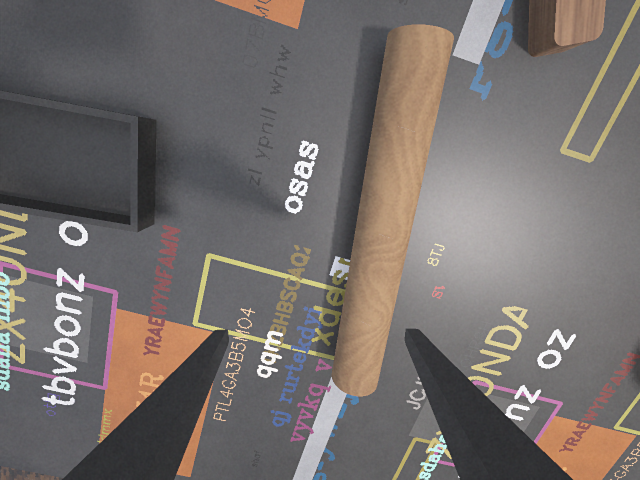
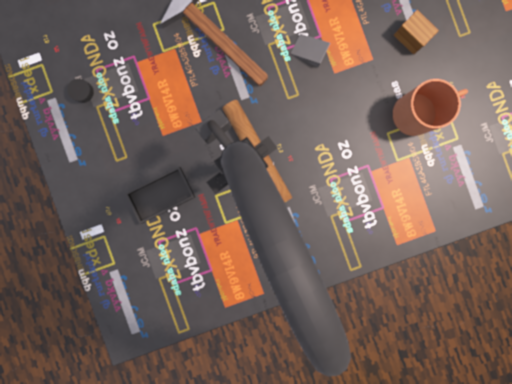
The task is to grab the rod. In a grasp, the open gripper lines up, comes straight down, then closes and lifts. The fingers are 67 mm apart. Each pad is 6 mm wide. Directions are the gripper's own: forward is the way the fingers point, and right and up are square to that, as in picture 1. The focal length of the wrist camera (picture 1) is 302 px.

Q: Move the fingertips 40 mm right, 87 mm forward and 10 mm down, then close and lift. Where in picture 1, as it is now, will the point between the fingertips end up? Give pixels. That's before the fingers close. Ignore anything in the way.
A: (376, 269)

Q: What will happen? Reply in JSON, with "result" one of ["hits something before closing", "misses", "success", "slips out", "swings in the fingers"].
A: {"result": "success"}

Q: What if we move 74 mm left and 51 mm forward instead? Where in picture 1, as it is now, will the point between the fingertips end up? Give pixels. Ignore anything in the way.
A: (179, 279)

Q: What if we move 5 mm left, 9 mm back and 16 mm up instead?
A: (303, 310)

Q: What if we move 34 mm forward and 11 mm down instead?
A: (317, 313)

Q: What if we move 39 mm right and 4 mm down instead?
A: (417, 343)
